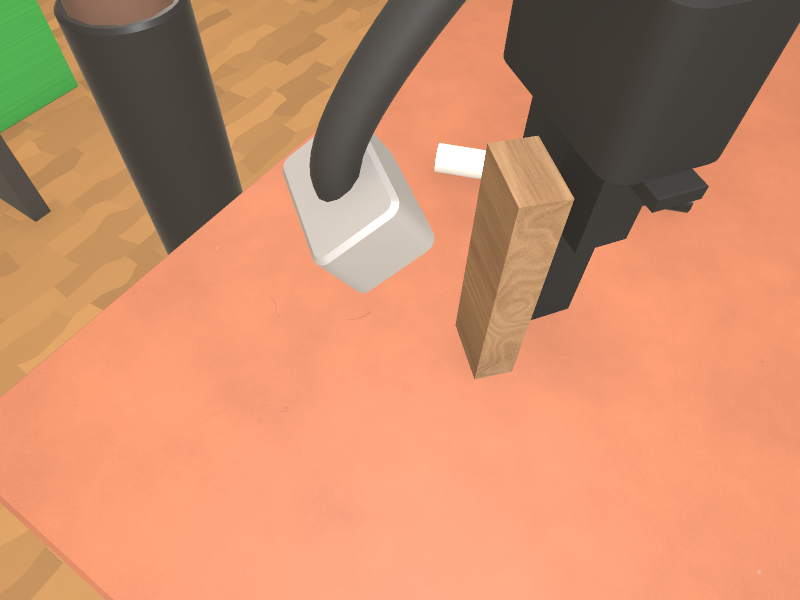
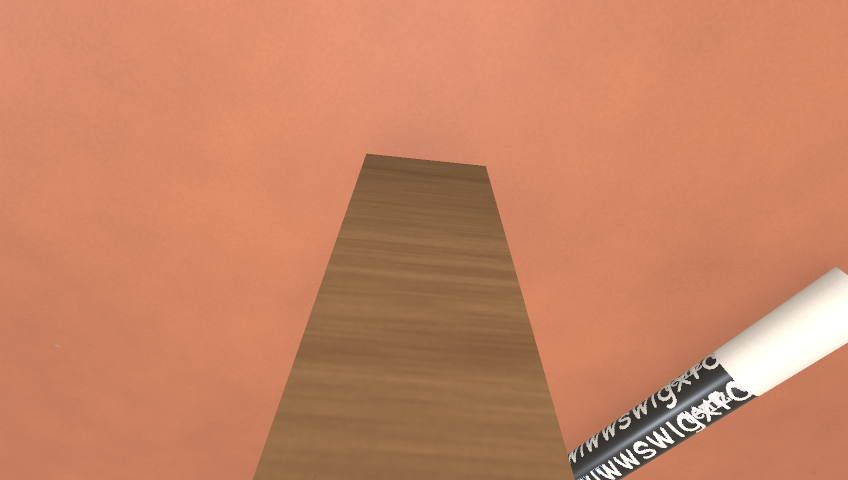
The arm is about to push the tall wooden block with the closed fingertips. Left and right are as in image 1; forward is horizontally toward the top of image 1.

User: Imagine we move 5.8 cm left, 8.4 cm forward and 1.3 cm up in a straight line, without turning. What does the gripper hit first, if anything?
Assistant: Nothing
